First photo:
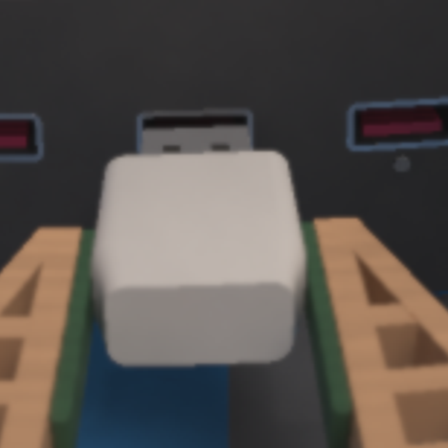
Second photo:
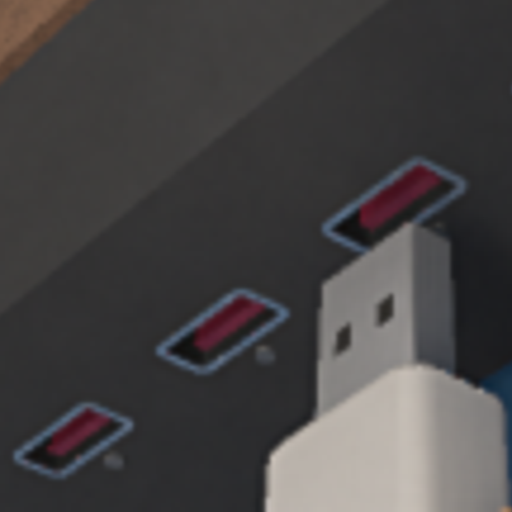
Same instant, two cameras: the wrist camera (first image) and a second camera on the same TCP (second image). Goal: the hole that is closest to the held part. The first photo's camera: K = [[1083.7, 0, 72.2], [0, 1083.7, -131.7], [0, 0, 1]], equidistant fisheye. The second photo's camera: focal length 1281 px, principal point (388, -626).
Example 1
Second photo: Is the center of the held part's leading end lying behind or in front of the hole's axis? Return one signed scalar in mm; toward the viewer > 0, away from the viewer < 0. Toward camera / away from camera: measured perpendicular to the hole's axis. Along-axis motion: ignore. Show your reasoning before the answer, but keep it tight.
The second photo: tip at (385, 261), hole at (393, 207)
The first photo: tip at (196, 144), hole at (194, 134)
Let g be the gap along the axis, d the offset away from the second photo's camera, and s the offset to the right in the second photo
s ≈ -0.7 mm
In the second photo it looks 3.9 mm out along the axis: 0.86 g + 0.52 d = 3.9
In the first photo it looks 0.1 mm across the axis (right is positive): -0.77 d + 0.64 s = 0.1
Solving: g = 5.0 mm, d = -0.7 mm
=> +0.7
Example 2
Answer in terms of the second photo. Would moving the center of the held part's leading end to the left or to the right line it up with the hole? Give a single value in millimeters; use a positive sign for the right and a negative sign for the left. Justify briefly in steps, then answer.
Tip at (385, 261), hole at (393, 207)
Gap along the axis ≈ 5.0 mm
Pushed straight in, it lands at (385, 202)
Its miss has a component of 8.1 px to the left
Scale that way ≈ 11.27 px/mm
Offset = 8.1 / 11.27 = 0.7 mm
=> +0.7
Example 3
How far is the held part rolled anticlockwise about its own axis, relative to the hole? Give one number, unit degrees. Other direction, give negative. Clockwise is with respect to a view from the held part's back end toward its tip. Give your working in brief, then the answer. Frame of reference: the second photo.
Across its tip, its midline runs from (364, 251) to (405, 271)
Matched to the hole, that would run from (365, 251) to (405, 272)
So it's rolled about 0°
=> 0
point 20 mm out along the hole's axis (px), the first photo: (197, 216)
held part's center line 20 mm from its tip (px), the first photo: (198, 231)
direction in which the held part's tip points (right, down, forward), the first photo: [0.09, -0.19, 0.98]
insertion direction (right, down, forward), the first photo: [0.09, -0.19, 0.98]
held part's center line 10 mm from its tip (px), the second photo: (384, 397)
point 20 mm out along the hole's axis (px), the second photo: (394, 480)
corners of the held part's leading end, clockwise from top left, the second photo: (320, 283), (410, 218), (451, 239), (361, 303)
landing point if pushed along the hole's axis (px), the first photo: (195, 126)
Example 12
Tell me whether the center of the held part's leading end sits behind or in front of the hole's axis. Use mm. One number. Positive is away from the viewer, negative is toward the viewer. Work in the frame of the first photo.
-1.0
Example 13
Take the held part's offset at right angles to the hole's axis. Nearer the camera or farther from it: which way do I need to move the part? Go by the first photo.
Farther from it.
